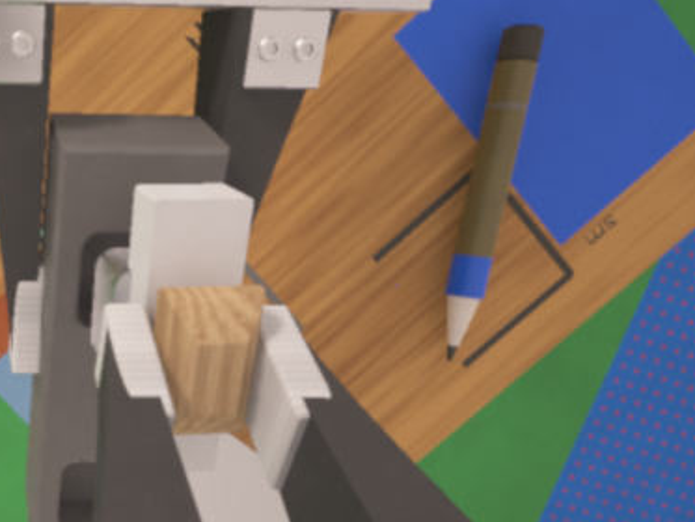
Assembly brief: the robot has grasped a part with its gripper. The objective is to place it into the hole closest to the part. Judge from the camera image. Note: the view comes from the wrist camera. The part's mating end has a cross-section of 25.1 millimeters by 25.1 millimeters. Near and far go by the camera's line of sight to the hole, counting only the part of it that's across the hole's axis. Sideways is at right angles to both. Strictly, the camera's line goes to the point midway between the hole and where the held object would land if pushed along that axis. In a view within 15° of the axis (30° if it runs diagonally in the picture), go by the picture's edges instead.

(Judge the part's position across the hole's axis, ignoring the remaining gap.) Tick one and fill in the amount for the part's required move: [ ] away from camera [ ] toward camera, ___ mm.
Away from camera, 1.7 mm
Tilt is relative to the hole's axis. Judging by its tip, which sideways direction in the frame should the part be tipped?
Right
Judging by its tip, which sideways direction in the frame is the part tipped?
Left
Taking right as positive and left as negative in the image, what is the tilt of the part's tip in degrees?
-8°
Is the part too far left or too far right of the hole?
right
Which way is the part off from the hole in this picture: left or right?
right
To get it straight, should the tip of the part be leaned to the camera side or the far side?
Lean it 4° to the camera side.
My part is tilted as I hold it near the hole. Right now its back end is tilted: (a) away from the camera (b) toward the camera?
b
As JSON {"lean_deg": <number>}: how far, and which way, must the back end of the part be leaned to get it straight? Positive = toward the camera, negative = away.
{"lean_deg": -4}
